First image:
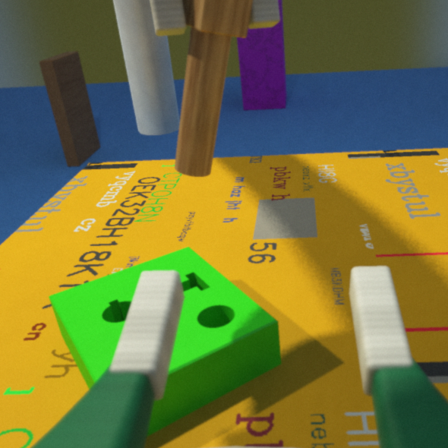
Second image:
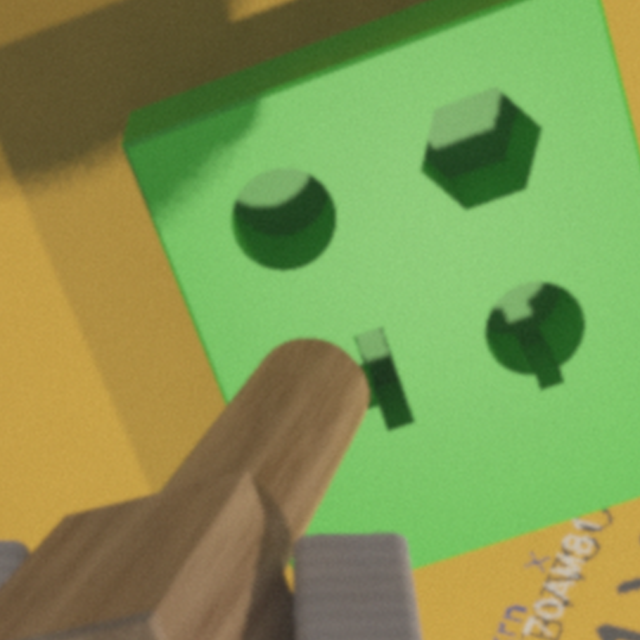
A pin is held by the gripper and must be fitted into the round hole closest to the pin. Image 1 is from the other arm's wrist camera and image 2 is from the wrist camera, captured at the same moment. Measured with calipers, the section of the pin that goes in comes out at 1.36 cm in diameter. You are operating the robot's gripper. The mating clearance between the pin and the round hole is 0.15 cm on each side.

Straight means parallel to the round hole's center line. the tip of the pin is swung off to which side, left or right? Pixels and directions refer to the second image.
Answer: right
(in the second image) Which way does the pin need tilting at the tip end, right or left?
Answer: Left
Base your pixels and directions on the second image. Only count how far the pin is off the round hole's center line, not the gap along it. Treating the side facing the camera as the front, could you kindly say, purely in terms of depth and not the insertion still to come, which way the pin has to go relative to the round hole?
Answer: Toward the front
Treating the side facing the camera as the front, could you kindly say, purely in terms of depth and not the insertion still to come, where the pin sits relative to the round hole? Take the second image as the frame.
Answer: Behind it
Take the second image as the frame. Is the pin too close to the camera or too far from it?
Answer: Too far
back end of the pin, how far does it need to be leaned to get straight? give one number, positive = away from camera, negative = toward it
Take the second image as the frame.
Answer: +5°
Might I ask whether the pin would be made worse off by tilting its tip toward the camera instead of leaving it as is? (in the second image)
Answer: No
